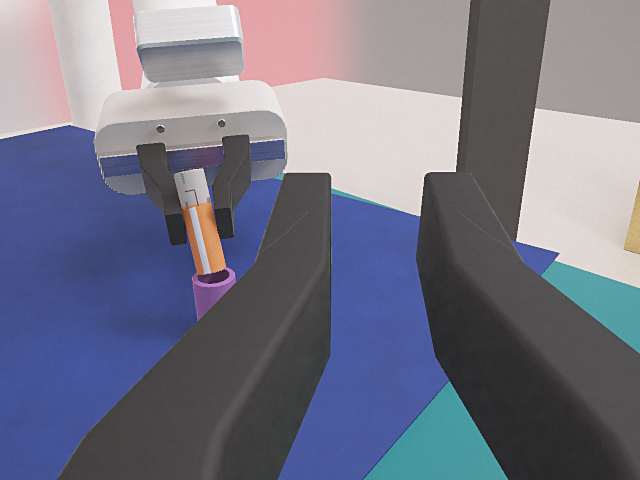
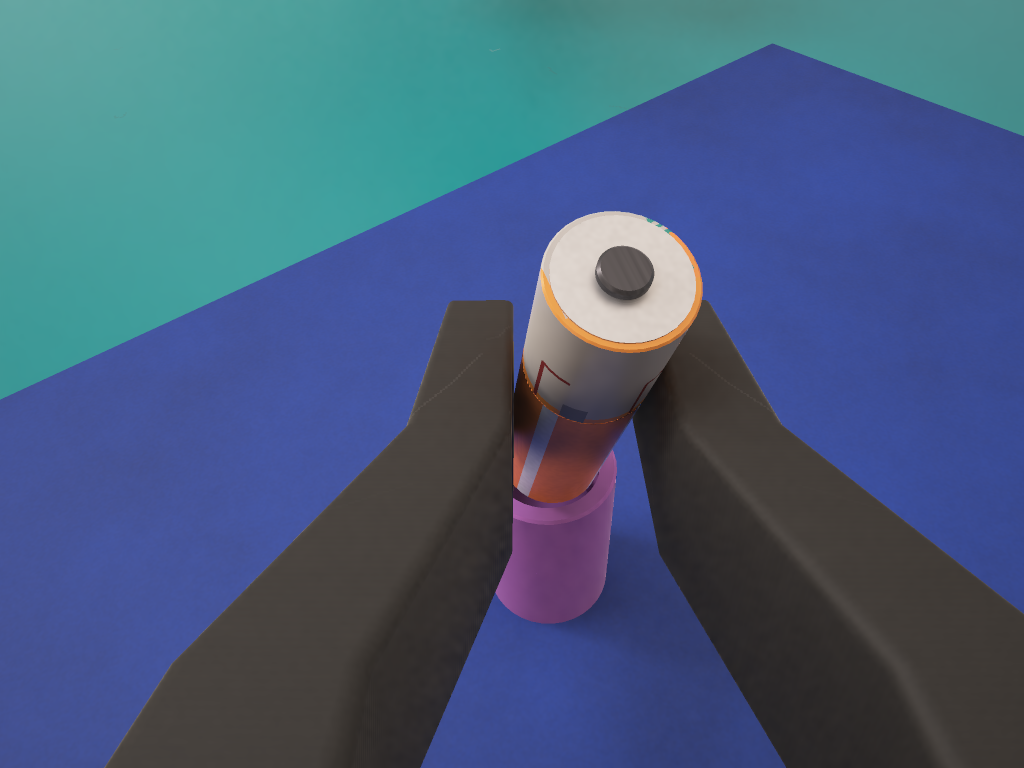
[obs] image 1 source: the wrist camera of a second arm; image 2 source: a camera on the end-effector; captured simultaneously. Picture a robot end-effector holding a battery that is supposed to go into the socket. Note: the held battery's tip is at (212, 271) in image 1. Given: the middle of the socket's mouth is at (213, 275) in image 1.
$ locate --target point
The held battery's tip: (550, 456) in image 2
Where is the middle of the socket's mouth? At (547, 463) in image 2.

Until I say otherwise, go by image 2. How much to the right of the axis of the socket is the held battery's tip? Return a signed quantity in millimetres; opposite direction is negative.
+0.5
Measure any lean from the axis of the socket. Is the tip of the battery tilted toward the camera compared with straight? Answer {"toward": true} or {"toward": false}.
{"toward": false}
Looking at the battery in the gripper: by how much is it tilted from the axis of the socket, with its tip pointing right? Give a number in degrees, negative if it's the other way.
-7
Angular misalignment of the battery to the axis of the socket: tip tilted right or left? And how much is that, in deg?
left, 7 degrees
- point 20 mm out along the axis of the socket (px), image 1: (209, 239)
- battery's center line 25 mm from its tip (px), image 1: (200, 221)
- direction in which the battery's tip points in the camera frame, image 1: [0.20, 0.97, 0.12]
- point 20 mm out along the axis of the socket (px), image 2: (546, 371)
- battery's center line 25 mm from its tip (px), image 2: (577, 389)
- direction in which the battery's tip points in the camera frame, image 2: [-0.08, 0.40, 0.91]
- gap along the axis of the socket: 2.4 mm
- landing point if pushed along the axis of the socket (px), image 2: (550, 466)
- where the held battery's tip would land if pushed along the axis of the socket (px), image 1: (212, 275)
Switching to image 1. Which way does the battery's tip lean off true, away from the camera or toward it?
Toward
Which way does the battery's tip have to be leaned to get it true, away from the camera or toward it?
Away
